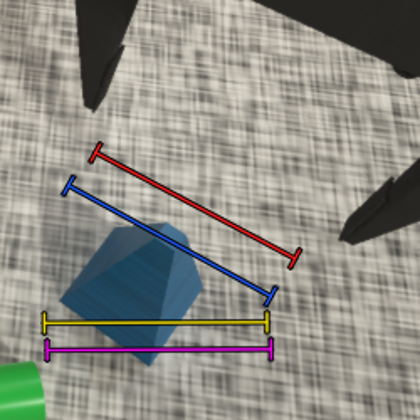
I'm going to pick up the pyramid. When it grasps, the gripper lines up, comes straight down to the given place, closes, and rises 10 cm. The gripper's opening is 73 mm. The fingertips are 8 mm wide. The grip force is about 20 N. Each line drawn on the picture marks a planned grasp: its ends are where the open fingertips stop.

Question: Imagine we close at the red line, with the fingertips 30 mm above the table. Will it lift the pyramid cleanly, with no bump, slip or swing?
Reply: No
